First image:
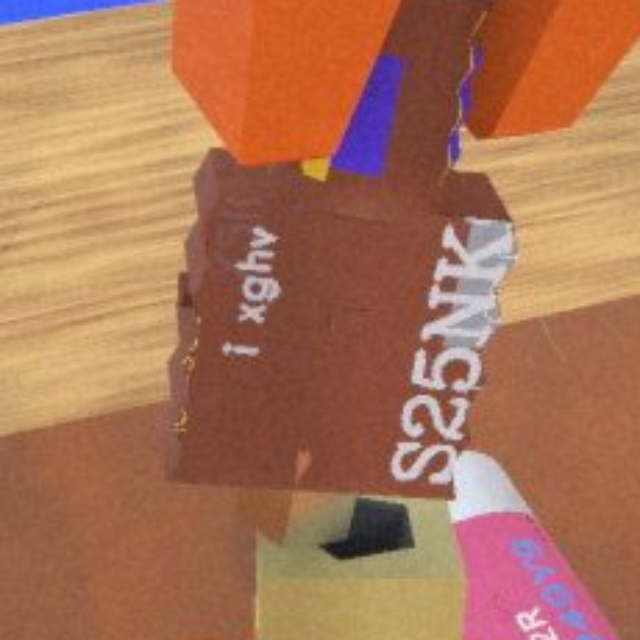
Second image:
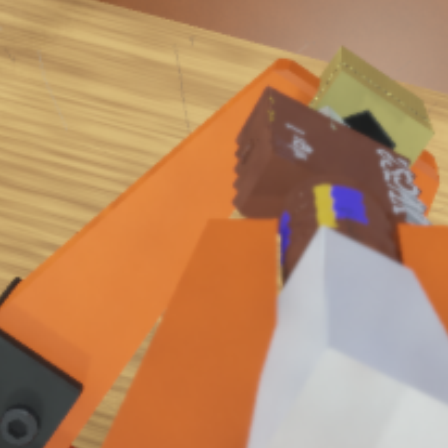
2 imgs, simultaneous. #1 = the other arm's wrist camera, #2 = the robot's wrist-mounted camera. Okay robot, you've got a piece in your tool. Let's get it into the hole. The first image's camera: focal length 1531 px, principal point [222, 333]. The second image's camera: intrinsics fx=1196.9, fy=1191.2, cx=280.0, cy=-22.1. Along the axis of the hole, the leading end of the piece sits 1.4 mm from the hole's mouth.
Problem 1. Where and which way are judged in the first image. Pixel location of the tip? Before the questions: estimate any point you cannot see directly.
[293, 517]
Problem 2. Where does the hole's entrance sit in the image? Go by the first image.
[355, 525]
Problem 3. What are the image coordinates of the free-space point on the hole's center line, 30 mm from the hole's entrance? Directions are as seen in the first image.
[373, 114]
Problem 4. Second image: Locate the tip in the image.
[321, 136]
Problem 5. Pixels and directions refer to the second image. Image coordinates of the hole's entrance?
[357, 145]
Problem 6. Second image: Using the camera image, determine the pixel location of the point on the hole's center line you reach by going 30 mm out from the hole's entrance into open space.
[361, 213]
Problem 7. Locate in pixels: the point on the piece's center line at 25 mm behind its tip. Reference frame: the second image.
[333, 221]
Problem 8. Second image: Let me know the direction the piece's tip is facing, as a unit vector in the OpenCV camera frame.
[-0.02, -0.22, 0.98]
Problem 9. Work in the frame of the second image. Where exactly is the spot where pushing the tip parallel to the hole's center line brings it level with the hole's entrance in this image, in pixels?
[321, 133]
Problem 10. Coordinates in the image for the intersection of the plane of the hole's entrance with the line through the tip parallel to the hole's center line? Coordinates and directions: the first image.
[293, 535]
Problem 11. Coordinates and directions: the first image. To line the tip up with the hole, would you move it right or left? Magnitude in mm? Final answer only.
4 mm right
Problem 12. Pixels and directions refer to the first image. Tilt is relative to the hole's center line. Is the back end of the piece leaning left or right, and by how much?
Right, 8°
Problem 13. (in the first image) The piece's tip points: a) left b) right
a
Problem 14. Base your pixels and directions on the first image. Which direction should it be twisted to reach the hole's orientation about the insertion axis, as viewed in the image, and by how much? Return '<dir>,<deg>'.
clockwise,5
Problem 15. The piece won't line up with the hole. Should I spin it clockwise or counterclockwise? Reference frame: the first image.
Spin it 5° clockwise.
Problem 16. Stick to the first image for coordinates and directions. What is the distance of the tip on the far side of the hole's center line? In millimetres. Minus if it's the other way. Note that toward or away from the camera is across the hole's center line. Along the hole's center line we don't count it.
-2
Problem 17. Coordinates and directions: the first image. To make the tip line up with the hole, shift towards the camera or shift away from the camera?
away
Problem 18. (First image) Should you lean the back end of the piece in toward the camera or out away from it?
away
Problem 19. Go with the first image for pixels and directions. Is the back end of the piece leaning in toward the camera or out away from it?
toward
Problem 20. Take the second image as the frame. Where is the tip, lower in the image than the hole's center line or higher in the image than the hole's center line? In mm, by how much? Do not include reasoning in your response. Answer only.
1 mm higher
